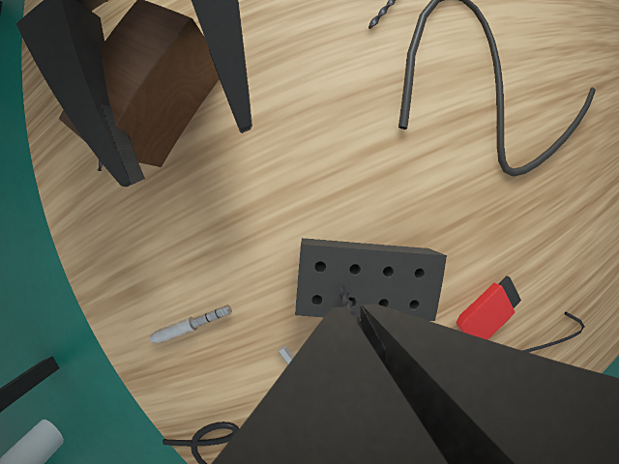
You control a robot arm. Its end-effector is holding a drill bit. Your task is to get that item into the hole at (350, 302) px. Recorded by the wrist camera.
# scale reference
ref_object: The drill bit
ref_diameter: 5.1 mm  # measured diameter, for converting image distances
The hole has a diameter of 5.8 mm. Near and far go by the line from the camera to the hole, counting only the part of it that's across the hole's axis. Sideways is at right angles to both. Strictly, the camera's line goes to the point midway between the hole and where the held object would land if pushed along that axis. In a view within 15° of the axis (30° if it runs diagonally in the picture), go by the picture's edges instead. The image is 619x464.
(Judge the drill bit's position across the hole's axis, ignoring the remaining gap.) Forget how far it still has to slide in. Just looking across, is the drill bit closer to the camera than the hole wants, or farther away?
closer
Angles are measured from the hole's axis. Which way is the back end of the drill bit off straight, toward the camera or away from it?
Away from the camera, by 2°.
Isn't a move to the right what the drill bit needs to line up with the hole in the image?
Yes
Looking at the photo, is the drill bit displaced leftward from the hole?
Yes
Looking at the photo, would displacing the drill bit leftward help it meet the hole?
No
